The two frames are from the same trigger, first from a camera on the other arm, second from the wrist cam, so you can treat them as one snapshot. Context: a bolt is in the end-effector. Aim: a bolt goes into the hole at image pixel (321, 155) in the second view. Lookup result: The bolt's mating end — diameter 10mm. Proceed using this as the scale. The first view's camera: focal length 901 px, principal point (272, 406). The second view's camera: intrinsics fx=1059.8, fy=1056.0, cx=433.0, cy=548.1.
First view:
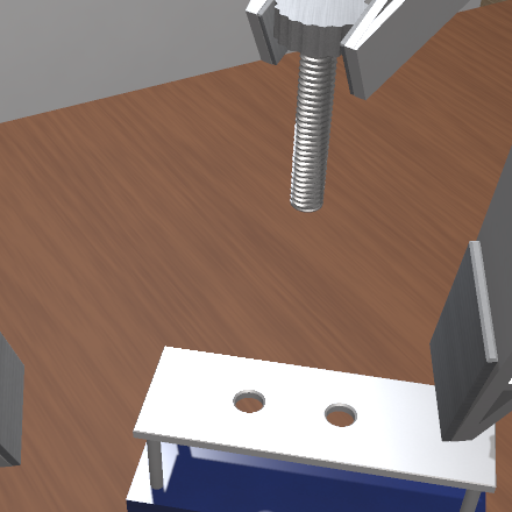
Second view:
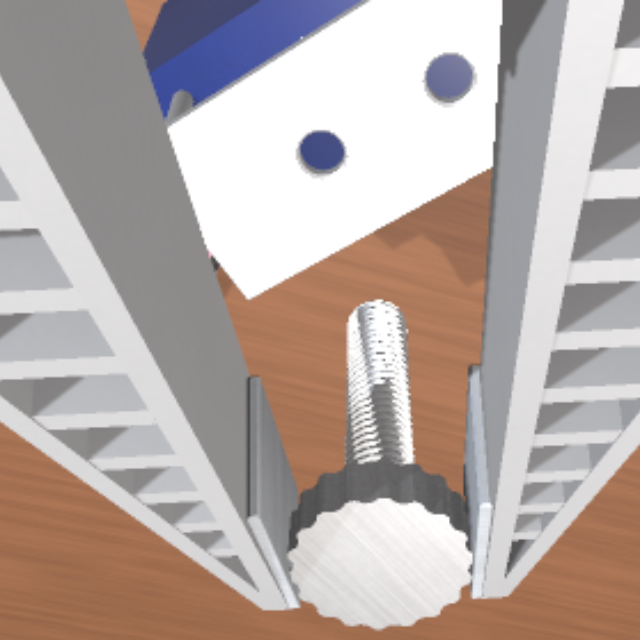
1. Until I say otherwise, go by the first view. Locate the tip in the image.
(306, 203)
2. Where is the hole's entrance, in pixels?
(249, 401)
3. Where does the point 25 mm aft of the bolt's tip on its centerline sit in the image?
(312, 125)
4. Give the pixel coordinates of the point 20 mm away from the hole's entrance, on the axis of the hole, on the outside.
(250, 360)
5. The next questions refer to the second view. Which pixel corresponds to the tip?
(377, 324)
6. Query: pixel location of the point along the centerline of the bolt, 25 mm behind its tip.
(378, 415)
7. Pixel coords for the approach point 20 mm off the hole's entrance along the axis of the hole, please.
(319, 195)
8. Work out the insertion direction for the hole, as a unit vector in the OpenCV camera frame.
[-0.05, -0.70, 0.71]
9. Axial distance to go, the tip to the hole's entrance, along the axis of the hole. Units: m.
0.085 m
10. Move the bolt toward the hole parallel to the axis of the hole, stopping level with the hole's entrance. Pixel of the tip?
(373, 117)
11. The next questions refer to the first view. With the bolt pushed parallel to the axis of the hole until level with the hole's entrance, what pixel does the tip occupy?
(289, 404)
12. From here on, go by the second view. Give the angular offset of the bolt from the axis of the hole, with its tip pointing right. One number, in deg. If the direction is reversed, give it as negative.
0
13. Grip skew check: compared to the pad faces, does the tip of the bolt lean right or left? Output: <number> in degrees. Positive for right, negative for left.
0
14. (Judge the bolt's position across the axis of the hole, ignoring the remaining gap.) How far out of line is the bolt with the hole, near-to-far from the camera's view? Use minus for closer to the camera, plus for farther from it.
-9 mm
